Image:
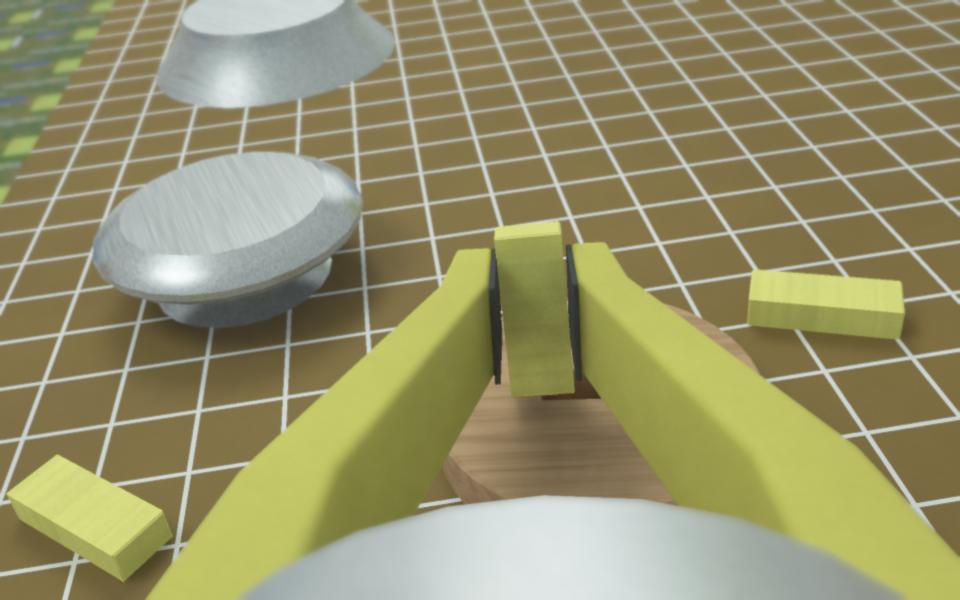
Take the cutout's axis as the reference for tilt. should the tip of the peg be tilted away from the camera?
yes

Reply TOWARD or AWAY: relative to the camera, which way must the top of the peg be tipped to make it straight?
TOWARD

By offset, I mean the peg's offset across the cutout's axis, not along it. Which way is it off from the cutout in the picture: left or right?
Left

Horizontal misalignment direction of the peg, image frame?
left

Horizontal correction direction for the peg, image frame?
right

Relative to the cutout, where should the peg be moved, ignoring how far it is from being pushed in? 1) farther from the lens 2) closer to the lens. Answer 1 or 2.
1

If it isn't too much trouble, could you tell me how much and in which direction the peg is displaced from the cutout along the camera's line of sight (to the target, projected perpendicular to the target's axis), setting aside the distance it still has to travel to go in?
5 mm toward the camera

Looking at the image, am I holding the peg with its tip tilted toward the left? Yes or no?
No

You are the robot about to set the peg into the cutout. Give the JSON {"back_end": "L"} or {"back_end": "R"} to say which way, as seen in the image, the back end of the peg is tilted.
{"back_end": "L"}

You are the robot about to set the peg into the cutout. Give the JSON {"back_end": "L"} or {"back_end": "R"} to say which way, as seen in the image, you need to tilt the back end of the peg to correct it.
{"back_end": "R"}
